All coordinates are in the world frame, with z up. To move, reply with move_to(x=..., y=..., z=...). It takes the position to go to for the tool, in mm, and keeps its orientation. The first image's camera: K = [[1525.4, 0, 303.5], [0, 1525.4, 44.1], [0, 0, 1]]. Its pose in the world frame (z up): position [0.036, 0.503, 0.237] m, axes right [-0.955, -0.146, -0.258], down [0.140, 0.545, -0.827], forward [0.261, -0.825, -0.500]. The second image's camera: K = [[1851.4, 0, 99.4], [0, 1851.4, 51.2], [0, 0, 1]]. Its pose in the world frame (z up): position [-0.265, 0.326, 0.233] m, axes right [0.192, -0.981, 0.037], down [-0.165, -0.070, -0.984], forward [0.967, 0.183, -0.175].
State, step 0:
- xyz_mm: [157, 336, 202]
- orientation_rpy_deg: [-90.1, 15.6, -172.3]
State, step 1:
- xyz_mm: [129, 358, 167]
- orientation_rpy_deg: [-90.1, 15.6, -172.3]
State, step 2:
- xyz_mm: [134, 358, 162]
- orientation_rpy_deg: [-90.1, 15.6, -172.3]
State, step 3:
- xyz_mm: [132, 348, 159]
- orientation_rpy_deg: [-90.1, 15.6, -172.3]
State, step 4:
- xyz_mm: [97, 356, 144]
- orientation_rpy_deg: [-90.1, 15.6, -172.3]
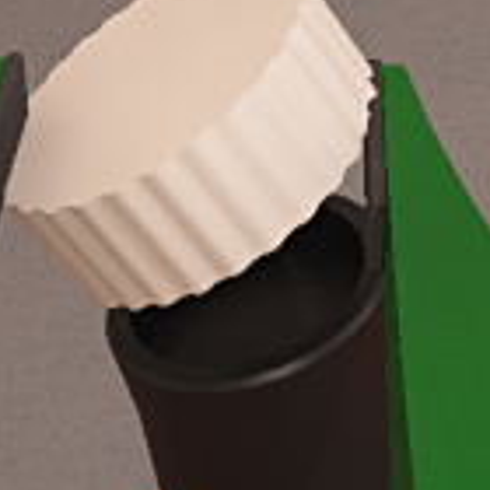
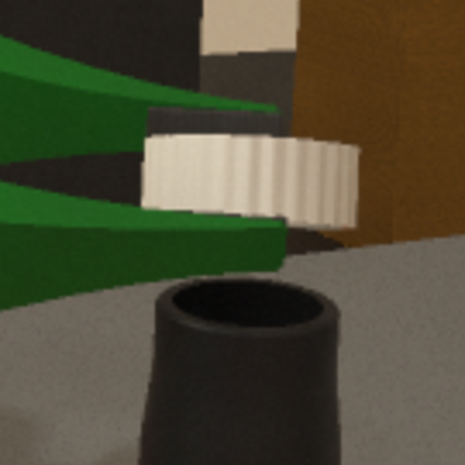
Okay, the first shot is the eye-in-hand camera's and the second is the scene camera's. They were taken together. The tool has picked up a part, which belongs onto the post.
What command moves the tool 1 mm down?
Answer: move_to(x=97, y=356, z=143)
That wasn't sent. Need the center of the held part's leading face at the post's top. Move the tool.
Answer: move_to(x=99, y=355, z=127)
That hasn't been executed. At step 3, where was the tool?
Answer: [132, 348, 159]
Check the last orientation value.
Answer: [-90.1, 15.6, -172.3]
